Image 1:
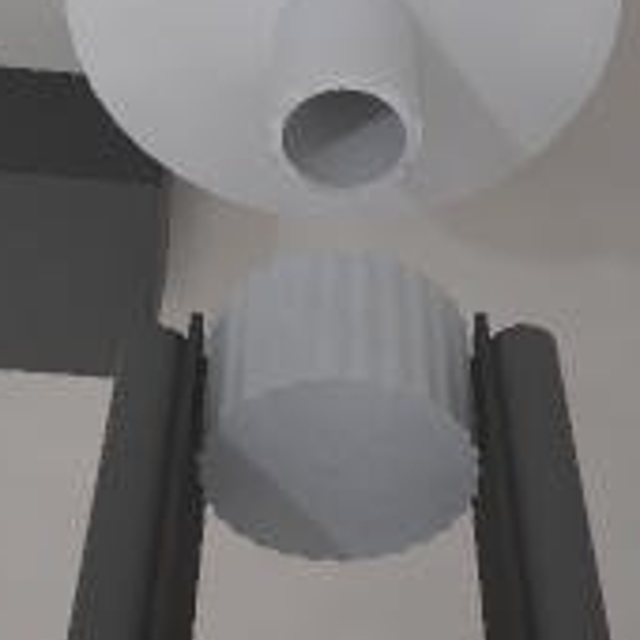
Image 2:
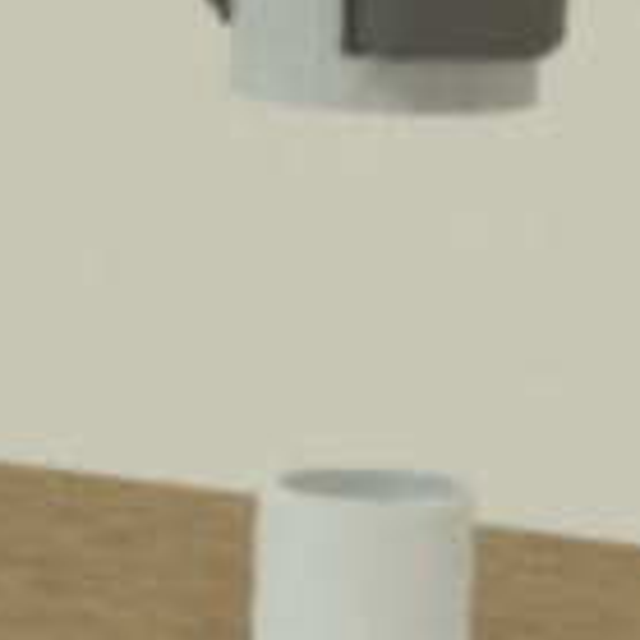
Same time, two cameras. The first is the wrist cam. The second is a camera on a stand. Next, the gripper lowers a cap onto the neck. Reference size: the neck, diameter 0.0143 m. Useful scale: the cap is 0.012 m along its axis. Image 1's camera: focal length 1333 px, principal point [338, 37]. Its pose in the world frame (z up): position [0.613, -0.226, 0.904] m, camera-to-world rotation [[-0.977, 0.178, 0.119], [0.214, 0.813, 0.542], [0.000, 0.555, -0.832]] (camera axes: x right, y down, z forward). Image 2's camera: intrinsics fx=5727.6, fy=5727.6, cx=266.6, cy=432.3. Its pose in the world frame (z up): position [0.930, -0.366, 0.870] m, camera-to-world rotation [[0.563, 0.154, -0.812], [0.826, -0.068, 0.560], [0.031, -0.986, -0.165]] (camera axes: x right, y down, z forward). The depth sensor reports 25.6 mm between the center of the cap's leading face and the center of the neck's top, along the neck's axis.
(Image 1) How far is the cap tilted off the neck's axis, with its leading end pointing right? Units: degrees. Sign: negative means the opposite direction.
0
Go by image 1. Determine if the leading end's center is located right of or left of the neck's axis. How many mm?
0.5 mm left
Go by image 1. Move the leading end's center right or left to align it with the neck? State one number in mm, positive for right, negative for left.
+0.5
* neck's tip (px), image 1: [344, 139]
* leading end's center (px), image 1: [339, 344]
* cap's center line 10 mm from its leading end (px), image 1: [339, 449]
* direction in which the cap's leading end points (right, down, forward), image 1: [0.00, -0.56, 0.83]
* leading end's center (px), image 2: [383, 97]
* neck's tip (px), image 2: [366, 484]
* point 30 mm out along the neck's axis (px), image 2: [382, 29]
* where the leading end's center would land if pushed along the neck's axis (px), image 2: [370, 486]
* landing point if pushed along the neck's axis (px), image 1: [339, 140]
